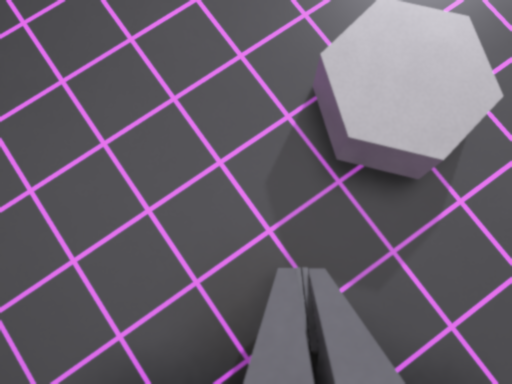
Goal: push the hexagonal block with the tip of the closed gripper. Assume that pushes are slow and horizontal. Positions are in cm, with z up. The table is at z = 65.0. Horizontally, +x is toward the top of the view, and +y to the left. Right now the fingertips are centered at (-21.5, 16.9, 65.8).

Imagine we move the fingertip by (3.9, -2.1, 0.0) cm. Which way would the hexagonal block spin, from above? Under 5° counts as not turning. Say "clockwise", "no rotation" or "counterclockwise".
no rotation
